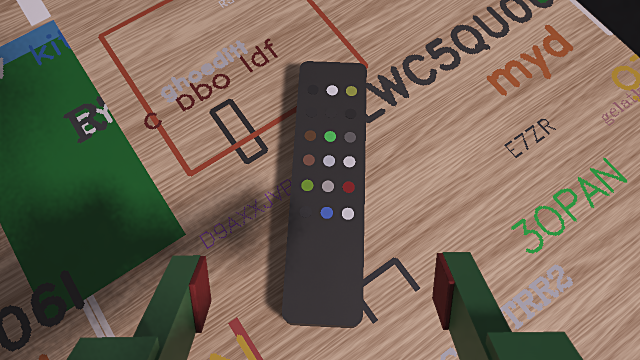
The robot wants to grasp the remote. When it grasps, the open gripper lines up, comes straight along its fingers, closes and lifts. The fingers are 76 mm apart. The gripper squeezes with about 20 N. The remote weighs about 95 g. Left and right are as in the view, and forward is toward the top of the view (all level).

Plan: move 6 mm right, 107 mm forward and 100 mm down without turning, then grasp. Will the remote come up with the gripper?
Yes

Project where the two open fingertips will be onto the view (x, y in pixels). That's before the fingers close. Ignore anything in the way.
(269, 127) and (394, 126)
